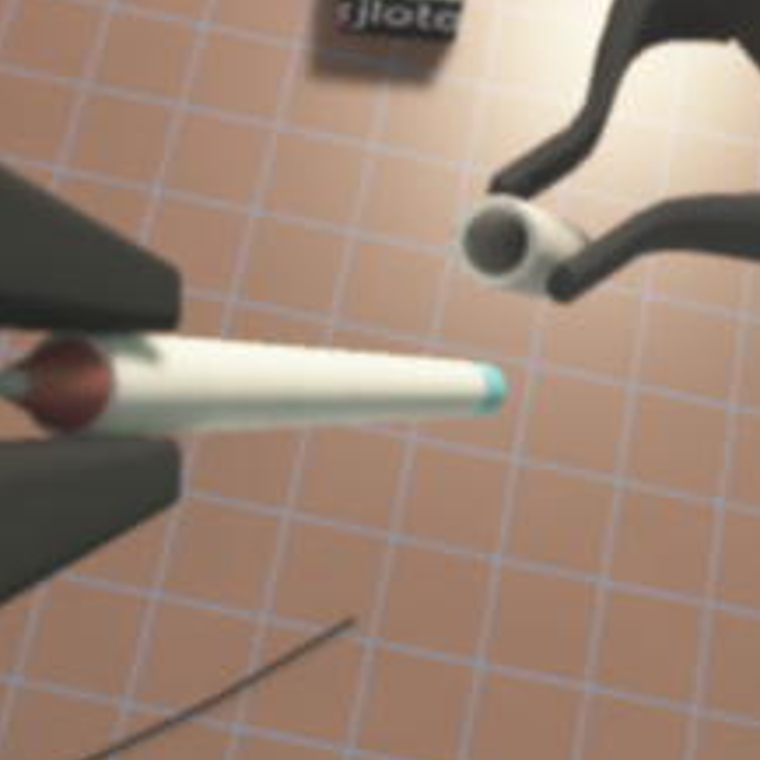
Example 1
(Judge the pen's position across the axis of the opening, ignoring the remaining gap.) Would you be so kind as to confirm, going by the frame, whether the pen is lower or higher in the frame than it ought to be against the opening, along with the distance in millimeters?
Lower, 24 mm

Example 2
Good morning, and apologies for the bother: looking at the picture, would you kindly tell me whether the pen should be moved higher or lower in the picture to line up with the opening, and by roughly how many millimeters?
Higher, by 24 mm

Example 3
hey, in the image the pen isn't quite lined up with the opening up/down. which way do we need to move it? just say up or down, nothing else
up

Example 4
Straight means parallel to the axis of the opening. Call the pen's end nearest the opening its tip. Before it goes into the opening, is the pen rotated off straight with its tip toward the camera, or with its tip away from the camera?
It's rotated with its tip away from the camera.

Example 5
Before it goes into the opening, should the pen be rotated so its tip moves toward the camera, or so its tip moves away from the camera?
It should be rotated so its tip moves toward the camera.
